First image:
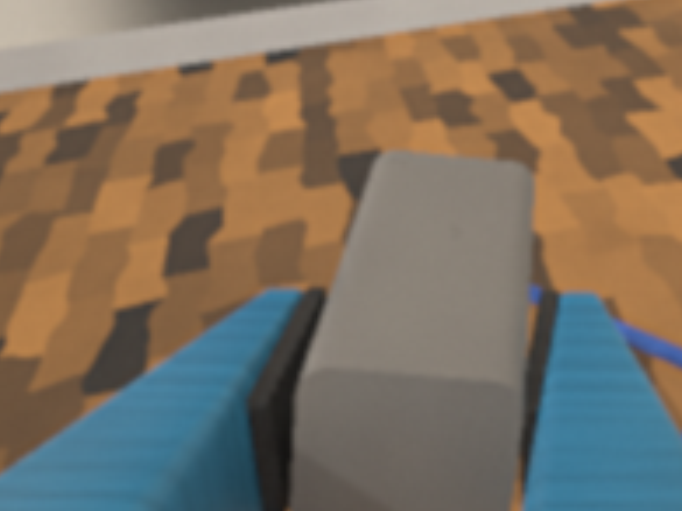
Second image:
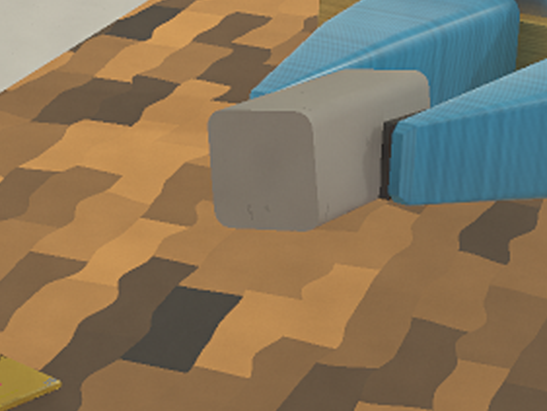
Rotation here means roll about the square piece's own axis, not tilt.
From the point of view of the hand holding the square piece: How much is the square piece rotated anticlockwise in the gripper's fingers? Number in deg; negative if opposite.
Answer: -9
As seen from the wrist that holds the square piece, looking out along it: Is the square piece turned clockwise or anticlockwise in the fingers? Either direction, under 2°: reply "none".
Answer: clockwise
